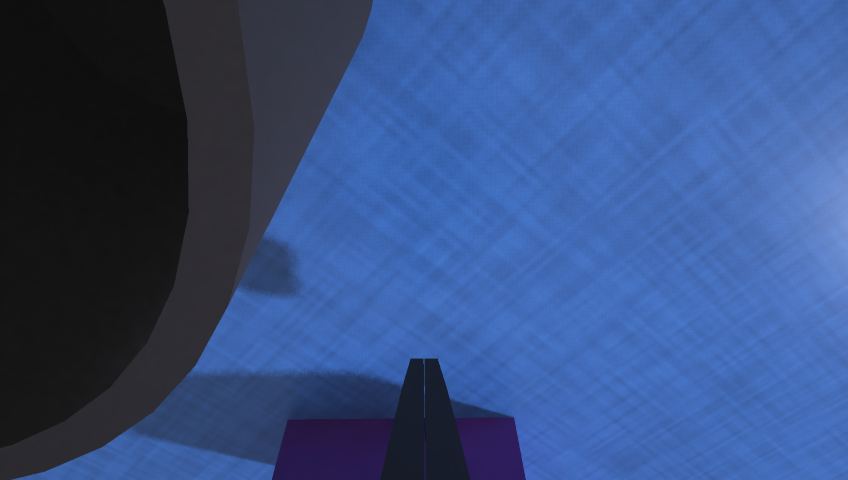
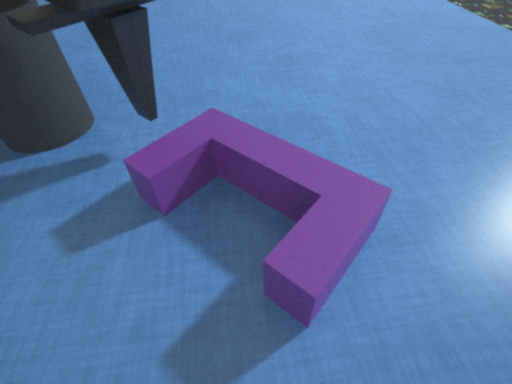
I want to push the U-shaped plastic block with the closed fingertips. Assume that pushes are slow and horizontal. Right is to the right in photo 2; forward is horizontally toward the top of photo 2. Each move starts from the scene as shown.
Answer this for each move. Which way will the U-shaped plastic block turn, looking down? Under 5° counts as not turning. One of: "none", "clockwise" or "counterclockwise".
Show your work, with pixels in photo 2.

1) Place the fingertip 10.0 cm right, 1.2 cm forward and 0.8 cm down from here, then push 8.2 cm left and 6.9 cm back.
Center of mass: (258, 186)
Path: (280, 114) to (158, 176)
Looking along the push, its line passes 5.0 cm right of the center of mass.
Pushing on the right turns it counterclockwise.
Answer: counterclockwise

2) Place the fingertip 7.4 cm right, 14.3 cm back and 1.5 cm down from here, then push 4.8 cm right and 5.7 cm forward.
Center of mass: (258, 186)
Path: (241, 316) to (326, 215)
Looking along the push, its line passes 4.1 cm right of the center of mass.
Pushing on the right turns it counterclockwise.
Answer: counterclockwise

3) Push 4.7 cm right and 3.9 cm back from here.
Center of mass: (258, 186)
Path: (148, 117) to (203, 147)
Looking along the push, its line passes 0.1 cm right of the center of mass.
That leaves almost no lever to turn it.
Answer: none

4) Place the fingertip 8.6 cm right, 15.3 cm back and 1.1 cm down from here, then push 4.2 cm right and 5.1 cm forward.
Center of mass: (258, 186)
Path: (267, 337) to (344, 234)
Looking along the push, its line passes 5.6 cm right of the center of mass.
Pushing on the right turns it counterclockwise.
Answer: counterclockwise

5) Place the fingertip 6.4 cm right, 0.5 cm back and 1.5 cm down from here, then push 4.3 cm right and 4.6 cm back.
Center of mass: (258, 186)
Path: (234, 135) to (296, 174)
Looking along the push, its line passes 3.0 cm left of the center of mass.
The fingertip meets that side 83° from head-on, so it slides along it, and the force ends up near the center of mass.
Answer: none
